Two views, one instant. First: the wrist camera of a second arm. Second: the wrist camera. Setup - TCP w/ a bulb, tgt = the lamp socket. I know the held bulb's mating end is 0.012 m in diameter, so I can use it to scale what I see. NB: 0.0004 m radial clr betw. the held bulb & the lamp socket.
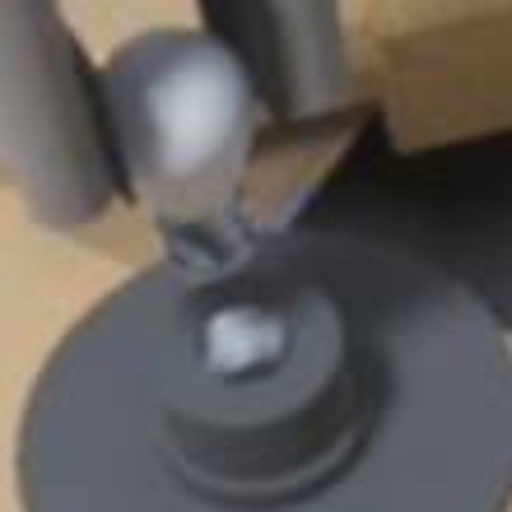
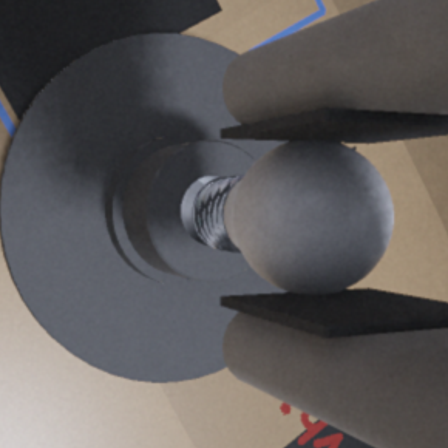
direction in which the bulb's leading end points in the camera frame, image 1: [0.11, 0.61, 0.78]
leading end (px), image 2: [224, 213]
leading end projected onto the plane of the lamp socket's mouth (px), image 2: [186, 211]
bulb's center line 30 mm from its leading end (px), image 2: [335, 217]
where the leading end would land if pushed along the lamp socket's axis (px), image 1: [226, 318]
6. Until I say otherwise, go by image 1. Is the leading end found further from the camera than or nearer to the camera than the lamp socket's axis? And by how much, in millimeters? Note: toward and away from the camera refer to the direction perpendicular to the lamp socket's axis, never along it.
further, 5.1 mm
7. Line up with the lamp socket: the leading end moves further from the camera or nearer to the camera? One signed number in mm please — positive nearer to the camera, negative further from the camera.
5.1
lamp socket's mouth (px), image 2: [213, 211]
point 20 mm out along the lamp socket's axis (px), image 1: [221, 246]
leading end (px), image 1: [208, 246]
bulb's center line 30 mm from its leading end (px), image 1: [164, 77]
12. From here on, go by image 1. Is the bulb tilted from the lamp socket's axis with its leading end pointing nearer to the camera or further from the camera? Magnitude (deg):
nearer, 1 deg
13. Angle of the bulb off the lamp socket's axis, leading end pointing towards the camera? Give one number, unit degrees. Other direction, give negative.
1
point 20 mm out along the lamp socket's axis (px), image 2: [270, 213]
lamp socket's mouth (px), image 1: [245, 344]
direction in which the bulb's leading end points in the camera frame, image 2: [-0.36, 0.00, 0.93]
